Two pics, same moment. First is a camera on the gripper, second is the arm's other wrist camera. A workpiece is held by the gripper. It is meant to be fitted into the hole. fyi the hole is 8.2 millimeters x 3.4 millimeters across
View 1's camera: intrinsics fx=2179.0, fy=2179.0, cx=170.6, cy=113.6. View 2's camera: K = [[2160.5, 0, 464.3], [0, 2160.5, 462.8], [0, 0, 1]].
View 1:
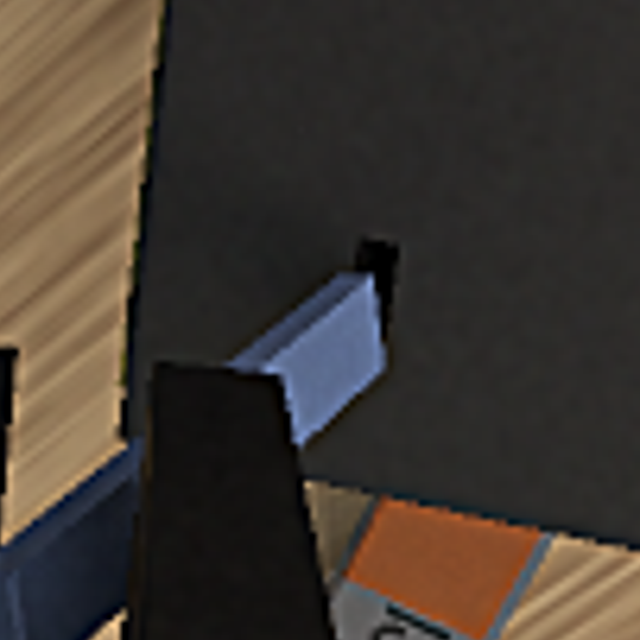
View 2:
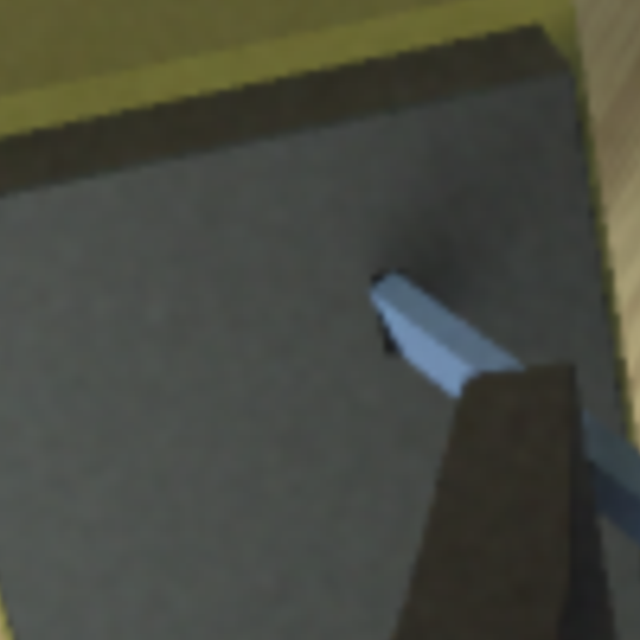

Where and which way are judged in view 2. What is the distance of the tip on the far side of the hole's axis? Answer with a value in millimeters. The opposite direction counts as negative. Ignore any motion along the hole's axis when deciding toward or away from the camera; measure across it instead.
-1.3
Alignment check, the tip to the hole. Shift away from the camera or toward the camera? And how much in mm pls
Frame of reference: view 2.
away, 1.3 mm
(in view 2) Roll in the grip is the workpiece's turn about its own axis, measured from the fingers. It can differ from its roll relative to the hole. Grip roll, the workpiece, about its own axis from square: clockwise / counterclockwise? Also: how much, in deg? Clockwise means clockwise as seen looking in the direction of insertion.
counterclockwise, 16°
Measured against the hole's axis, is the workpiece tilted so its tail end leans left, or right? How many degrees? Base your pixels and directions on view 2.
right, 16°
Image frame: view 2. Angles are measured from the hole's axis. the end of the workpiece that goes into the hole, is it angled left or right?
left
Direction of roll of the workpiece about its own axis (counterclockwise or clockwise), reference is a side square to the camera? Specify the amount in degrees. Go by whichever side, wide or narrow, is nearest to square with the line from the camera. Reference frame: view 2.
clockwise, 21°
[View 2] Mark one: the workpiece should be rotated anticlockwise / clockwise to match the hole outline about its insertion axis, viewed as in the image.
clockwise
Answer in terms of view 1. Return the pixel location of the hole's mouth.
(372, 287)
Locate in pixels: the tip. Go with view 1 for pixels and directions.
(364, 320)
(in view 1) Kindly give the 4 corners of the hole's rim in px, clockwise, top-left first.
(358, 237), (400, 245), (385, 338), (344, 329)
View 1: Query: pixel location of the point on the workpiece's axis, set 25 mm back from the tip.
(215, 447)
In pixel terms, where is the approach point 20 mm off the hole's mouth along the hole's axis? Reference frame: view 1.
(332, 402)
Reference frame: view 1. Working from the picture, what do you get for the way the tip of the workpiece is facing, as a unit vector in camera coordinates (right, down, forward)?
[0.48, -0.27, 0.83]
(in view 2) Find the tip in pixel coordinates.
(398, 313)
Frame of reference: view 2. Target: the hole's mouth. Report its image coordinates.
(396, 312)
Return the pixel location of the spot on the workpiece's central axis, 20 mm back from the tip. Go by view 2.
(496, 389)
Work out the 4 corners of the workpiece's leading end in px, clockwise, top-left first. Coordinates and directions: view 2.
(367, 288), (393, 271), (429, 338), (404, 355)
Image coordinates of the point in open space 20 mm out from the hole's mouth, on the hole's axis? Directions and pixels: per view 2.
(429, 404)
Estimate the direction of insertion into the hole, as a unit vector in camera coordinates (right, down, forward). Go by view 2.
[-0.16, -0.44, 0.89]
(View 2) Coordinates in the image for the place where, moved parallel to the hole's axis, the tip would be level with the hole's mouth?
(393, 299)
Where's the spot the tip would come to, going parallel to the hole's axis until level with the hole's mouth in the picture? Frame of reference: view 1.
(370, 302)
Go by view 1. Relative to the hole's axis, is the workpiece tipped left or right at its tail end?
left
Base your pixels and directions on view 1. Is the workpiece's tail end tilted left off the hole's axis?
yes
